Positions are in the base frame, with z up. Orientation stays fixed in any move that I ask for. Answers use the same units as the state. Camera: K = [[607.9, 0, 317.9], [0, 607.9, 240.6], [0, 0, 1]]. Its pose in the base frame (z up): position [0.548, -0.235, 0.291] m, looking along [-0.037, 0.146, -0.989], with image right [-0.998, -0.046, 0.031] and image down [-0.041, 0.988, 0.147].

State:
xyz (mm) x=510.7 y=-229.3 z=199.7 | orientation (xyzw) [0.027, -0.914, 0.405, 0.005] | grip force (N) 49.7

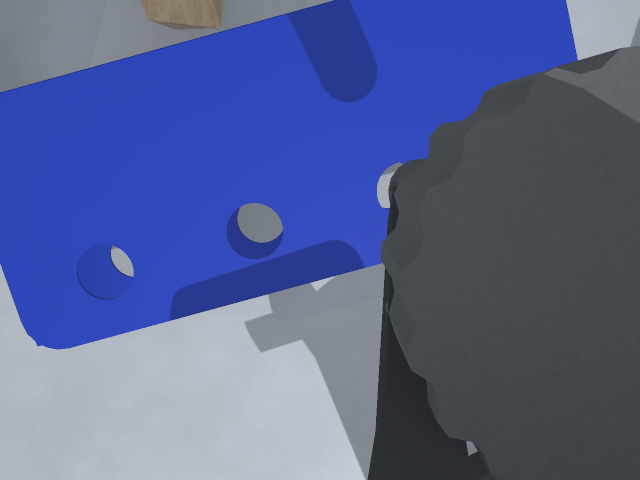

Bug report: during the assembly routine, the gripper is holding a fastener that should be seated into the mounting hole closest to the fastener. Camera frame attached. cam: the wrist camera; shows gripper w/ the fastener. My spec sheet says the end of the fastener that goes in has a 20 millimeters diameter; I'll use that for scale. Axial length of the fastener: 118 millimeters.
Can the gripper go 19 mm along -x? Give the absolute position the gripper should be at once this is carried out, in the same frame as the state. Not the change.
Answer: x=491.7 y=-229.3 z=199.7
